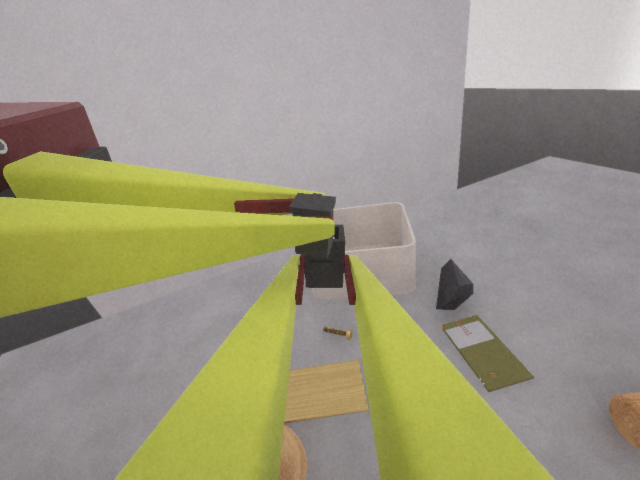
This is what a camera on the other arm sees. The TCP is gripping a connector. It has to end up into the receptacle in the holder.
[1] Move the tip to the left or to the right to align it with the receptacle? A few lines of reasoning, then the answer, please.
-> Tip at (314,248), receptacle at (324,232)
Gap along the axis ≈ 2.5 mm
Pushed straight in, it lands at (314,254)
Its miss has a component of 10.1 px to the left
Scale that way ≈ 2.71 px/mm
Offset = 10.1 / 2.71 = 3.7 mm
Answer: right
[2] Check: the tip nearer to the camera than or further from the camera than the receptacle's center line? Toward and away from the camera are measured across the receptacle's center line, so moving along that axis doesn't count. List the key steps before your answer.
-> Tip at (314,248), receptacle at (324,232)
Gap along the axis ≈ 2.5 mm
Pushed straight in, it lands at (314,254)
Its miss has a component of 21.9 px nearer to the camera
Scale that way ≈ 1.47 px/mm
Offset = 21.9 / 1.47 = 14.9 mm
Answer: nearer
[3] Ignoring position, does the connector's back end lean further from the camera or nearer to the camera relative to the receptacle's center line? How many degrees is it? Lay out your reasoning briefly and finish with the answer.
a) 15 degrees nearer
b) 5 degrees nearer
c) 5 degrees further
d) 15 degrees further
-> If it were straight, the connector would be seen about 56° from end-on
It's seen about 51° from end-on
Its back end leans 56 - 51 = 5° nearer to the camera, so its tip points further from the camera
Answer: b
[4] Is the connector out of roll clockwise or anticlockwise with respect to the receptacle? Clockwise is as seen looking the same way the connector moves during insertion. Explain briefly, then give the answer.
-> Across its tip, its midline runs from (299,246) to (330,251)
Matched to the receptacle, that would run from (298,248) to (330,248)
So it's rolled about 13° clockwise
Answer: clockwise
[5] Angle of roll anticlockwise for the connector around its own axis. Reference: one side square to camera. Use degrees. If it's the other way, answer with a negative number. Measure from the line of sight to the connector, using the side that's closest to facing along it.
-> -15
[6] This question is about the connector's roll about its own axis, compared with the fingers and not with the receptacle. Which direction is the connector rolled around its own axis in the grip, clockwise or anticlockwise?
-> clockwise
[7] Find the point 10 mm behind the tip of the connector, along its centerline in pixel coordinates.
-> (313,224)
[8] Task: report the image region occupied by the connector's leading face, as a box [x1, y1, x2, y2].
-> [295, 239, 332, 259]
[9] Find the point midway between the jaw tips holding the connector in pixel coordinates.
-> (330,213)
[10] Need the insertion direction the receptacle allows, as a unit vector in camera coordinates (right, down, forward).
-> [0.00, 0.85, 0.53]
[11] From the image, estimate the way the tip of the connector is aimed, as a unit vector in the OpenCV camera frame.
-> [0.01, 0.79, 0.61]
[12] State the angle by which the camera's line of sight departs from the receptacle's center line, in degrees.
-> 59
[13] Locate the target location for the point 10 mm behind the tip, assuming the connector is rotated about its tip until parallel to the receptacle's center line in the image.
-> (314,223)
